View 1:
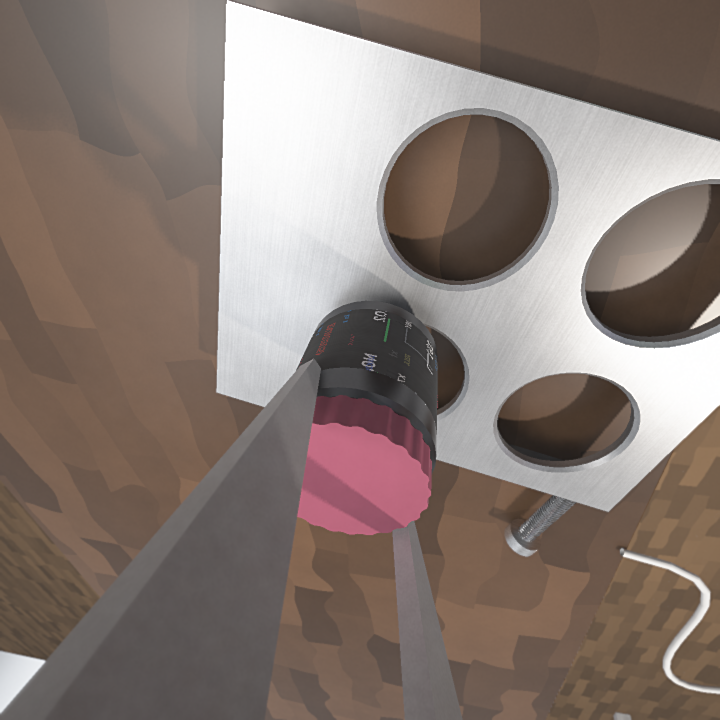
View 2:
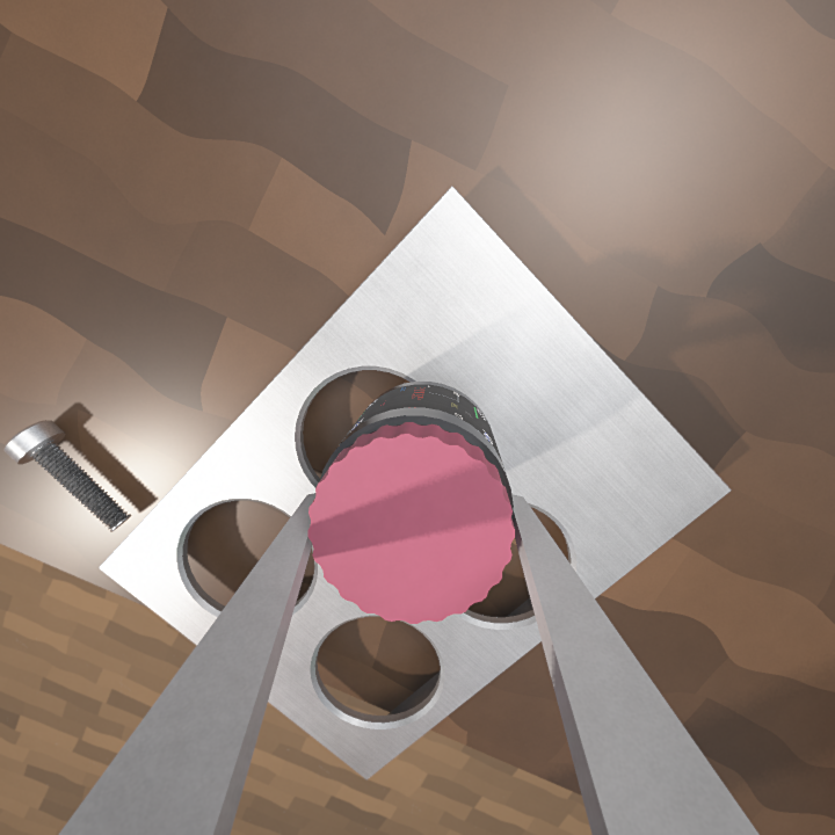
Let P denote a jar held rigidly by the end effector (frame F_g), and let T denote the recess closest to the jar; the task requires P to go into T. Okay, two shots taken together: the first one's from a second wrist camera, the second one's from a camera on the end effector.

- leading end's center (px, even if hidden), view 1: (373, 355)
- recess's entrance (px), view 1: (400, 377)
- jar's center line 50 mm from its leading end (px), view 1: (355, 433)
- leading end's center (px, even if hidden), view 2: (423, 449)
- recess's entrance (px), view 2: (370, 442)
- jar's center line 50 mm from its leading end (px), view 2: (415, 498)
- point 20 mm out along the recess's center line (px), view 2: (364, 456)
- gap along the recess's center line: 11.2 mm
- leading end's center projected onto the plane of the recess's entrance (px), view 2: (423, 442)
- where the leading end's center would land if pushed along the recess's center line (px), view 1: (377, 342)
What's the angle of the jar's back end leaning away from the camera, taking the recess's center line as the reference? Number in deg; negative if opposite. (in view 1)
+1
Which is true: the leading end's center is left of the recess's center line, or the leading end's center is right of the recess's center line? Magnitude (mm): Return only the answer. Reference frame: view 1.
left, 15.1 mm
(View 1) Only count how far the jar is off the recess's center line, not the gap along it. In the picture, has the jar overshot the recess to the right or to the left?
It has overshot to the left.
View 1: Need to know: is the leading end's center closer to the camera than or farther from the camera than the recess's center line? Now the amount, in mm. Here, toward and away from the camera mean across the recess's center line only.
closer, 17.7 mm
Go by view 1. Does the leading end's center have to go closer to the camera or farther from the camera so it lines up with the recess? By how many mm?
farther, 17.7 mm
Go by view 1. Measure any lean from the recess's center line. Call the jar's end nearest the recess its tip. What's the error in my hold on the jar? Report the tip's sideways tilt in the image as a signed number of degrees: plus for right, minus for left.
-2°
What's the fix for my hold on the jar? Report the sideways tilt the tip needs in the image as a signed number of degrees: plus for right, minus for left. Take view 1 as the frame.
2°
